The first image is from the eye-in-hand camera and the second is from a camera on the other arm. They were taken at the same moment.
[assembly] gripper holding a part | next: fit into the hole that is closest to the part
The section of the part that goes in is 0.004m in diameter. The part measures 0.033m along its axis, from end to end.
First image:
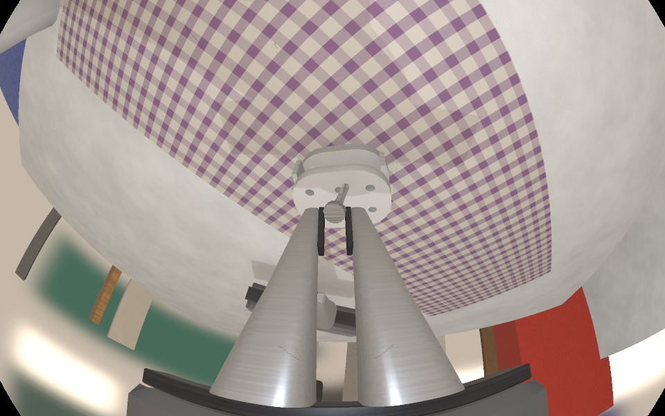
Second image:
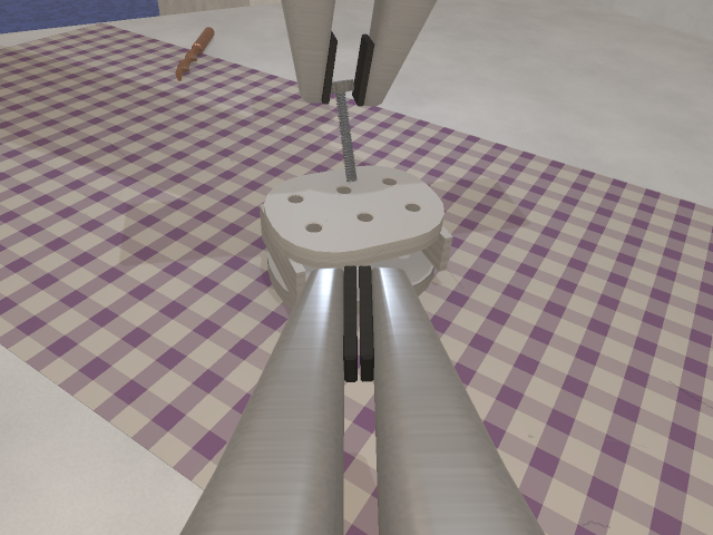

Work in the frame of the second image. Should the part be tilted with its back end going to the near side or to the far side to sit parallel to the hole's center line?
Near side
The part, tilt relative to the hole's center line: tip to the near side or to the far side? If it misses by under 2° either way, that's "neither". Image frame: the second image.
Near side
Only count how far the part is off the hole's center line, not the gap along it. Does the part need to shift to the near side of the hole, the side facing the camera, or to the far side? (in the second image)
near
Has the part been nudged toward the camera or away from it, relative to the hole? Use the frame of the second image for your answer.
Away from it
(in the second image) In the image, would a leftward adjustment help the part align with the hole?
Yes
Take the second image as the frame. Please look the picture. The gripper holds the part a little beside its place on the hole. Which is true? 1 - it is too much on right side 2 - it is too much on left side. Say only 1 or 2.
1
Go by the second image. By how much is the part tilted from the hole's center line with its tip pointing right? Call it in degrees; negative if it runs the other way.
+10
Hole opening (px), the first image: (339, 190)
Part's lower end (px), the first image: (345, 186)
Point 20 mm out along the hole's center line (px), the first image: (335, 217)
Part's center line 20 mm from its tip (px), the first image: (339, 201)
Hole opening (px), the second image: (344, 189)
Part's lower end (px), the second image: (351, 180)
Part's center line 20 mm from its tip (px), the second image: (344, 121)
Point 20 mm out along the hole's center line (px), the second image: (346, 135)
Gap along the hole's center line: 1 mm
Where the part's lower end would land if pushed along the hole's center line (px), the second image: (351, 182)
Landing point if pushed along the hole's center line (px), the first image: (345, 185)
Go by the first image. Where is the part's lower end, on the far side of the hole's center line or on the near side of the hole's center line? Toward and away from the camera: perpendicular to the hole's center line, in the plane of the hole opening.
Near side
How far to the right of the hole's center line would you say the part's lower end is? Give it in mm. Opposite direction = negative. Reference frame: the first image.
+3
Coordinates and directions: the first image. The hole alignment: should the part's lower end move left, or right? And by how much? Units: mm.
3 mm left
